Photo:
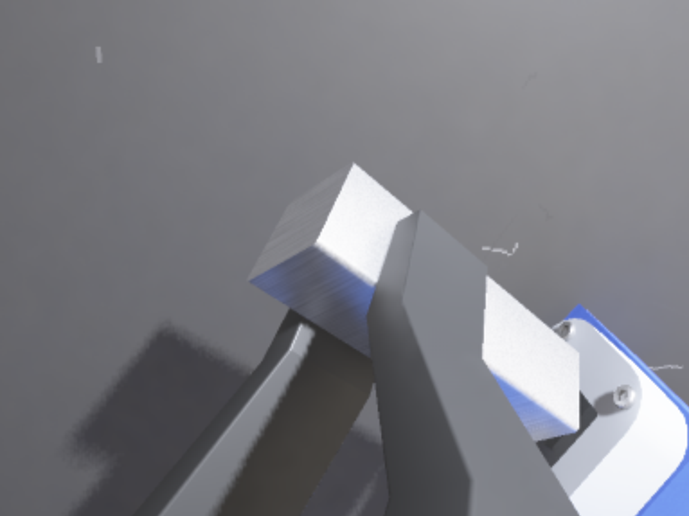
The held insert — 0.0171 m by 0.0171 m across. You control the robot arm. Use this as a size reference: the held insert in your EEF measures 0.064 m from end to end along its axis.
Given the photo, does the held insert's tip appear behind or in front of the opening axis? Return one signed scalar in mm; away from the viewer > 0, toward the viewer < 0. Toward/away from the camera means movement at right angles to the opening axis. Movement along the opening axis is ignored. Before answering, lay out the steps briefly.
Tip at x=544, y=398, opening at x=552, y=418
Gap along the axis ≈ 9.8 mm
Pushed straight in, it lands at x=571, y=417
Its miss has a component of 16.1 px toward the viewer
Scale that way ≈ 3.52 px/mm
Offset = 16.1 / 3.52 = 4.6 mm
=> -4.6
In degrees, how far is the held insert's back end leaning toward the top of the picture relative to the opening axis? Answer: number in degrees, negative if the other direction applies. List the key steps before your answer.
Tip at x=544, y=398
50 mm back along its center line: x=367, y=268
If it were straight, that would be at x=367, y=268
The difference has a component of 0.0 px toward the top of the picture
At about 6.33 px/mm, that's 0.0 / 6.33 = 0.0 mm
Its back end leans asin(0.0 / 50) = 0° that way
=> 0
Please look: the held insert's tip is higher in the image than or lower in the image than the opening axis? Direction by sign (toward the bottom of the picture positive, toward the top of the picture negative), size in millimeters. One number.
-2.5
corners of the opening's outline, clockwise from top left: x=560, y=365, x=599, y=414, x=542, y=478, x=509, y=421
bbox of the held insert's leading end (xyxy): [508, 350, 579, 447]
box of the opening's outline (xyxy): [509, 365, 599, 478]
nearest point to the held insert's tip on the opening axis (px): x=525, y=399
